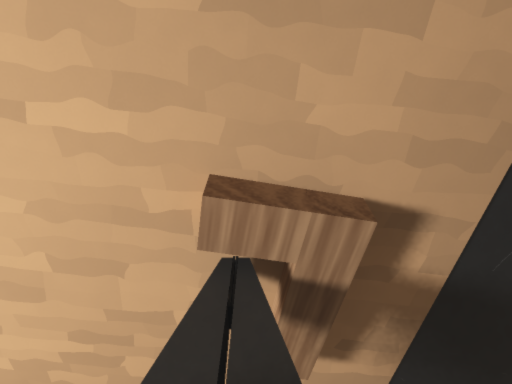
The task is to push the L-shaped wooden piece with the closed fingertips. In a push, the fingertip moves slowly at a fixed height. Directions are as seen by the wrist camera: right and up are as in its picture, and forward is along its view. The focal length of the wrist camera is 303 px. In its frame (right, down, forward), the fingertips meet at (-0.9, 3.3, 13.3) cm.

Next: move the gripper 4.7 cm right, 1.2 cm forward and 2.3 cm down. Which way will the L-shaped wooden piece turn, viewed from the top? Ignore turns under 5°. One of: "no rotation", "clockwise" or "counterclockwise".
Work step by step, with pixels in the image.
The push goes from (236, 266) to (336, 309).
In the image, it goes mostly right.
The center of mass is at (293, 276).
The push's line passes below the center of mass.
Pushing right, below the center of mass, turns it counterclockwise.
Answer: counterclockwise

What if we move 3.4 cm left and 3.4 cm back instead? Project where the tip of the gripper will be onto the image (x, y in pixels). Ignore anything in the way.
(125, 292)

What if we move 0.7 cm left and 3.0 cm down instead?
(221, 334)
